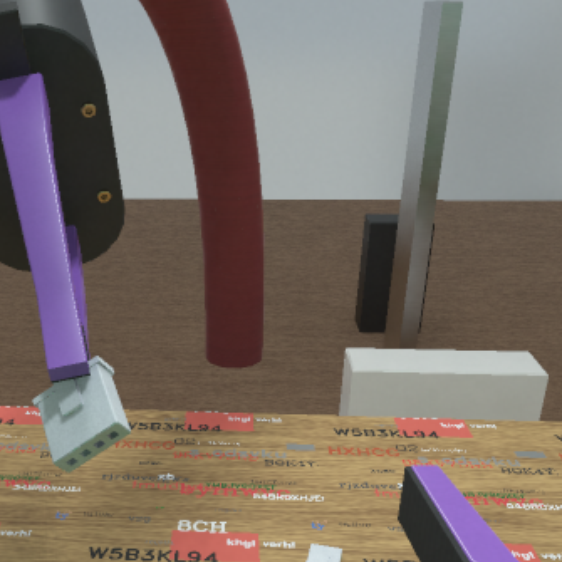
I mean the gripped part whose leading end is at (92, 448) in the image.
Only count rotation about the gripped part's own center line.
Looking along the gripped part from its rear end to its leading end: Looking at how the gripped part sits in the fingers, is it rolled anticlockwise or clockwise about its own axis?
clockwise
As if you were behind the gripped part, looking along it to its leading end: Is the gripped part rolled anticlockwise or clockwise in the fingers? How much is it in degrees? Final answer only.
26 deg clockwise
